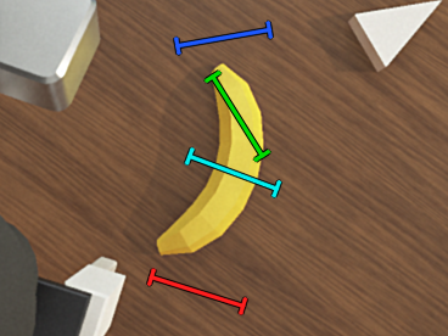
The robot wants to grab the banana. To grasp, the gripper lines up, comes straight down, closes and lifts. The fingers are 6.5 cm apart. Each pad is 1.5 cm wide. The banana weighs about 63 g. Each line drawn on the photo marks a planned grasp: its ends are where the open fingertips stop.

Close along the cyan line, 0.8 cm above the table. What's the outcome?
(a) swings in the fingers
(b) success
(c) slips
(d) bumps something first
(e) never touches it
b
